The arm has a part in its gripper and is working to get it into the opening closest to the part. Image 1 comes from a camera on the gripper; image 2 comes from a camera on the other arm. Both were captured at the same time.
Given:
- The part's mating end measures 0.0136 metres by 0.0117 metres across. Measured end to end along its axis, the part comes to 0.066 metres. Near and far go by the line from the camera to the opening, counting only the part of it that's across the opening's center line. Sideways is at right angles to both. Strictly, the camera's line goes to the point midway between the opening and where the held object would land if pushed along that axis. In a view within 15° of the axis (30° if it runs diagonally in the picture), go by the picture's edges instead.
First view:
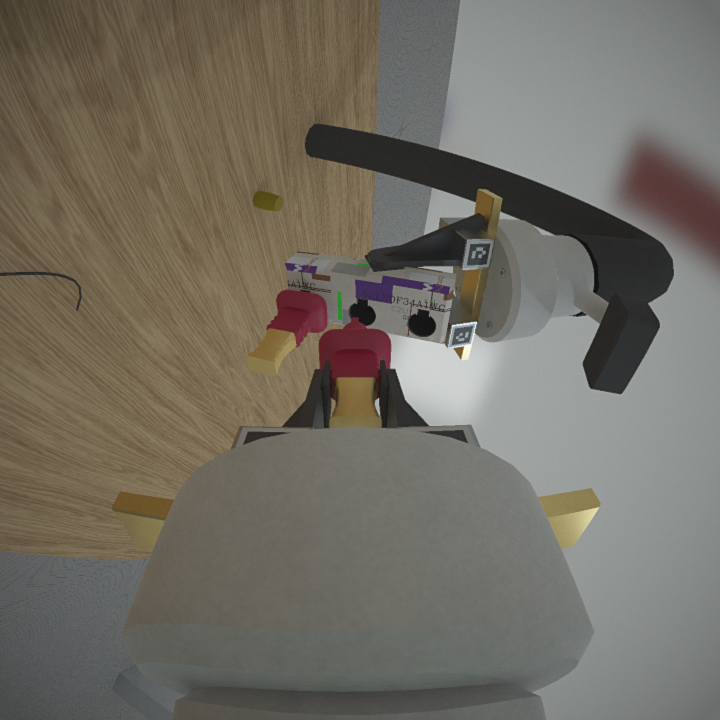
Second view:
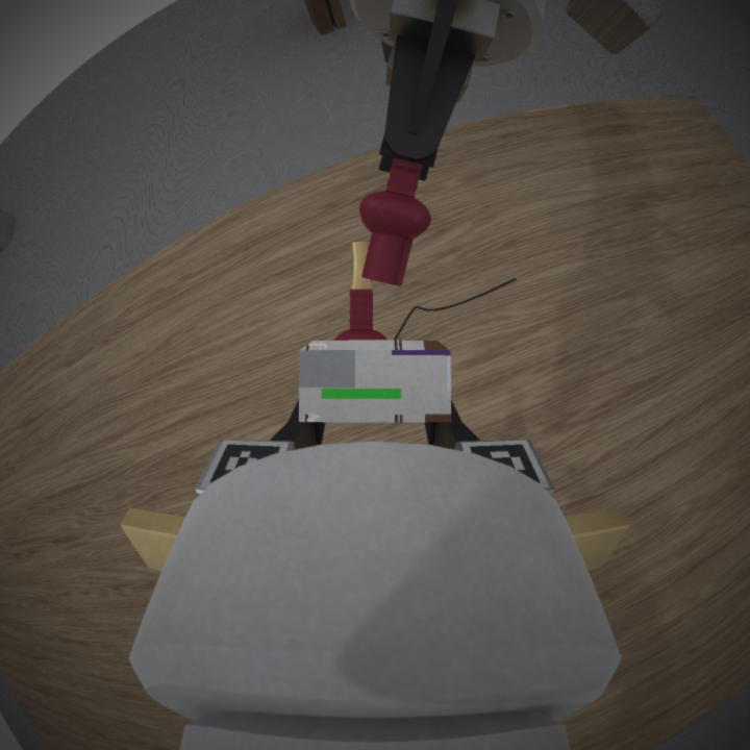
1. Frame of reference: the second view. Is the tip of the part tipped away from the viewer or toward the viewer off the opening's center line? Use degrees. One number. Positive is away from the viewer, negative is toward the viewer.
18
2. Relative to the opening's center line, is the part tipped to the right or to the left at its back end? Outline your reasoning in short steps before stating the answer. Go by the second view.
Tip at (378, 281)
30 mm back along its center line: (399, 195)
If it were straight, that would be at (378, 201)
The difference has a component of 19.7 px to the right
At about 2.94 px/mm, that's 19.7 / 2.94 = 6.7 mm
Its back end leans asin(6.7 / 30) = 13° that way, so its tip points to the left
Answer: right
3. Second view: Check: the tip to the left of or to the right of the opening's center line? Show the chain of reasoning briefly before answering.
Tip at (378, 281), opening at (358, 356)
Gap along the axis ≈ 24.7 mm
Pushed straight in, it lands at (378, 355)
Its miss has a component of 20.4 px to the right
Scale that way ≈ 3.06 px/mm
Offset = 20.4 / 3.06 = 6.7 mm
Answer: right
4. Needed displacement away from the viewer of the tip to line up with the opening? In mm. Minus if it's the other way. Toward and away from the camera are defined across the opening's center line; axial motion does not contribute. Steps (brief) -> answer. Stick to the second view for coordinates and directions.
The second view: tip at (378, 281), opening at (358, 356)
The first view: tip at (354, 333), opening at (362, 314)
Let g be the gap along the axis, d the offset away from the second view's camera, and s the offset to the right in the second view
s ≈ 6.7 mm
In the second view it looks 25.0 mm out along the axis: 1.0 g - 0.09 d = 25.0
In the first view it looks 1.2 mm across the axis (right is positive): -0.92 d - 0.4 s = 1.2
Solving: g = 24.6 mm, d = -4.2 mm
Answer: 4.2
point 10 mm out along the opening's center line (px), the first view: (356, 325)
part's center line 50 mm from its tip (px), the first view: (355, 396)
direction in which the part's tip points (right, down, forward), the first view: [-0.01, -0.47, 0.88]
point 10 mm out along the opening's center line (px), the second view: (358, 326)
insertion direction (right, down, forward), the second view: [0.00, 1.00, -0.04]
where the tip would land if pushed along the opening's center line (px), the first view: (370, 304)
